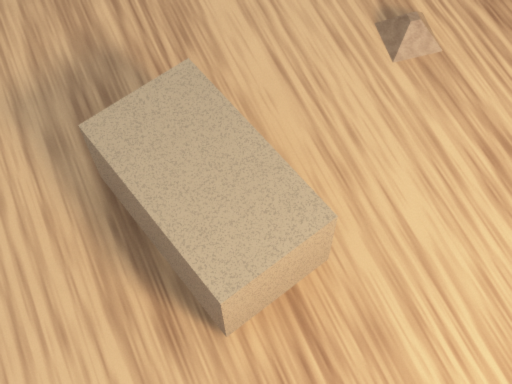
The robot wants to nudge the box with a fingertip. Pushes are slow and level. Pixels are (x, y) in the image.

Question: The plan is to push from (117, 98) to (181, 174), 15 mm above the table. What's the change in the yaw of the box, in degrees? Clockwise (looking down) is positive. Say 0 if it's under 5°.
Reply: 0
